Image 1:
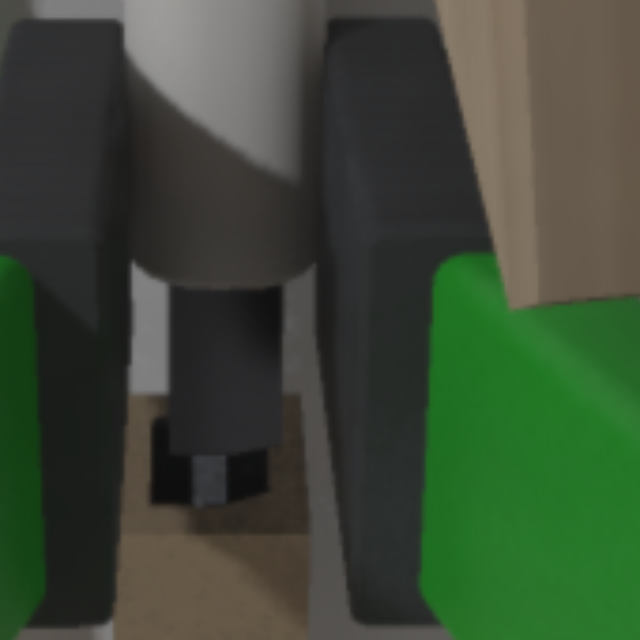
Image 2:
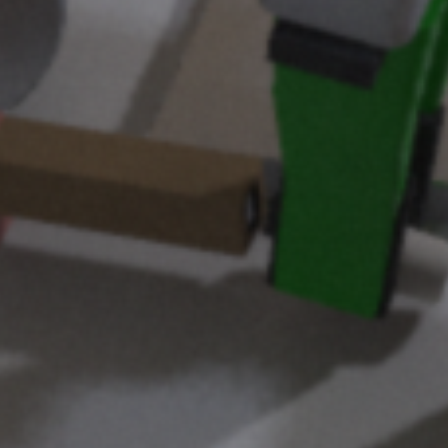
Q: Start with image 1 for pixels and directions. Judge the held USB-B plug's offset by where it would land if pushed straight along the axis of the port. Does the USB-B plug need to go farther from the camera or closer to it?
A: Farther from the camera, by 0.7 mm.
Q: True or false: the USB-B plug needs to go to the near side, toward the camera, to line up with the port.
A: False
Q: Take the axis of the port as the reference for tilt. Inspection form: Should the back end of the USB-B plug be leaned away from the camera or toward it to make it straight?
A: The back end should be leaned 14° toward the camera.
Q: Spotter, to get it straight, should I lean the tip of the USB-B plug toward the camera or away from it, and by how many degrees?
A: Away from the camera, 14°
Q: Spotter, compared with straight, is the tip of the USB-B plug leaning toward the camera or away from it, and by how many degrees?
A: Toward the camera, 14°
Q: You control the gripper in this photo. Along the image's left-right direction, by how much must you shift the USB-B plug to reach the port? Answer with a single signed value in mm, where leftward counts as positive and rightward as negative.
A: +1.0 mm
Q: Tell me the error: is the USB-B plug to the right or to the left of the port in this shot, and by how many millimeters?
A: To the right, 1.0 millimeters
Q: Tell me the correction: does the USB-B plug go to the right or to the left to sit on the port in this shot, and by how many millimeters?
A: To the left, 1.0 millimeters
